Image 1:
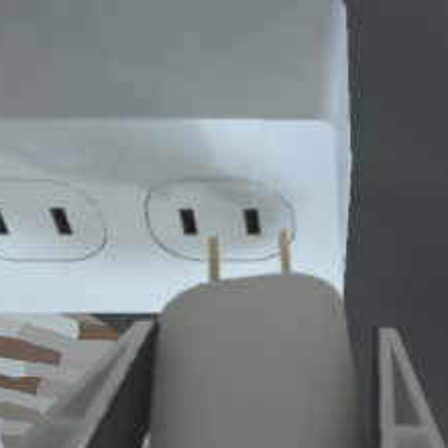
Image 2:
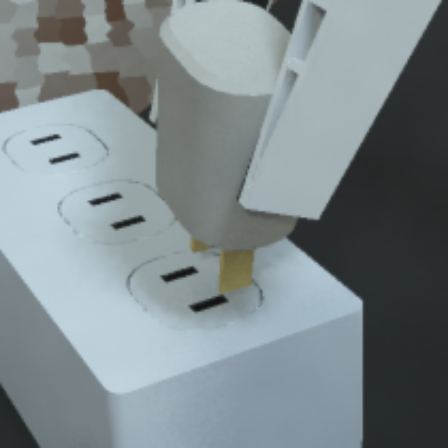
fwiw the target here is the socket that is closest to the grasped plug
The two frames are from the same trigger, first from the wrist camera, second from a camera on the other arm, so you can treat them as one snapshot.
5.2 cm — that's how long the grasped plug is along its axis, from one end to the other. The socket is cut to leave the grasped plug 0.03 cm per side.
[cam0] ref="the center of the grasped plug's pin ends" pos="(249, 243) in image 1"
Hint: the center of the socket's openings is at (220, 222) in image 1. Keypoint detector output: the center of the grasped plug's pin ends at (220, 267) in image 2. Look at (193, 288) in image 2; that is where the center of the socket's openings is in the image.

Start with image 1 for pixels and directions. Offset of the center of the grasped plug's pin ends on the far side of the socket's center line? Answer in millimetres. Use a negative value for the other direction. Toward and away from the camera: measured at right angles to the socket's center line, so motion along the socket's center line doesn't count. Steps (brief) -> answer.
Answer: Image 1: tip at (249, 243), socket at (220, 222)
Image 2: tip at (220, 267), socket at (193, 288)
Let g be the gap along the axis, d the offset away from image 1's camera, and s the offset to the right in image 1
s ≈ 6.3 mm
In image 1 it looks 2.8 mm out along the axis: 0.74 g + 0.67 d - 0.02 s = 2.8
In image 2 it looks 5.3 mm across the axis (right is positive): -0.98 d + 0.18 s = 5.3
Solving: g = 7.8 mm, d = -4.3 mm
Final answer: -4.3

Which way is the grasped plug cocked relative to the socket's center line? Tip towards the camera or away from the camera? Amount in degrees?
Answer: Away, 3 deg

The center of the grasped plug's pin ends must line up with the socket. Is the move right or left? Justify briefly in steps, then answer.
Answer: Tip at (249, 243), socket at (220, 222)
Gap along the axis ≈ 7.9 mm
Pushed straight in, it lands at (255, 213)
Its miss has a component of 32.1 px right
Scale that way ≈ 5.1 px/mm
Offset = 32.1 / 5.1 = 6.3 mm
Final answer: Left

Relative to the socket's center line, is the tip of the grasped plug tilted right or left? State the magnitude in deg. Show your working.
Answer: Tip at (249, 243)
30 mm back along its center line: (256, 386)
If it were straight, that would be at (219, 390)
The difference has a component of 35.1 px right
At about 6.47 px/mm, that's 35.1 / 6.47 = 5.4 mm
Its tail end leans asin(5.4 / 30) = 10° that way, so its tip points left
Final answer: Left, 10 deg
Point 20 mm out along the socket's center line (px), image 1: (199, 305)
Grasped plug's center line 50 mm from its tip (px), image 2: (235, 48)
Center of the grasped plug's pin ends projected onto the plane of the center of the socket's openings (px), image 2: (221, 302)

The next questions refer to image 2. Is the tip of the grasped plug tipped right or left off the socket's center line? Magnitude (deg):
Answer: Left, 5 deg

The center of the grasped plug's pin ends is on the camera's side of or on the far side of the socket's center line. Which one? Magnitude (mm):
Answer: Camera's side, 5.4 mm
